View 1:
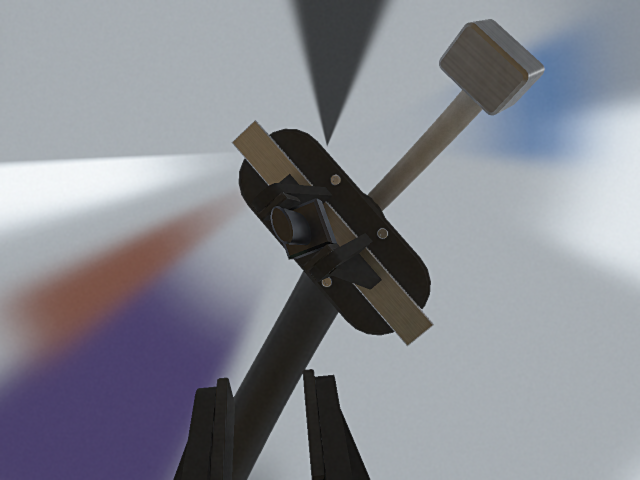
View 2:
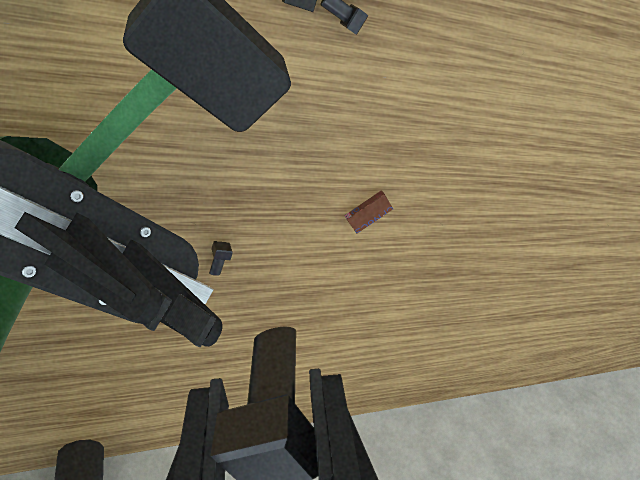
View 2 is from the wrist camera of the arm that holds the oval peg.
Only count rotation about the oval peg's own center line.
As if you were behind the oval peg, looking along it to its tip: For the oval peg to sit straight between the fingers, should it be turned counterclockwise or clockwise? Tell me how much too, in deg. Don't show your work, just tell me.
20° clockwise
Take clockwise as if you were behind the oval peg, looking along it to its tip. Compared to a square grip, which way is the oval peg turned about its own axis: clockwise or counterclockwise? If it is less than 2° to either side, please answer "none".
Counterclockwise
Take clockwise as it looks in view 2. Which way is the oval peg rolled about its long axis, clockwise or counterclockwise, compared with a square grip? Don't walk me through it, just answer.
Counterclockwise
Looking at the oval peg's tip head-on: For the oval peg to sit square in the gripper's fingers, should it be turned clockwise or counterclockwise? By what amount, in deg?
20° counterclockwise
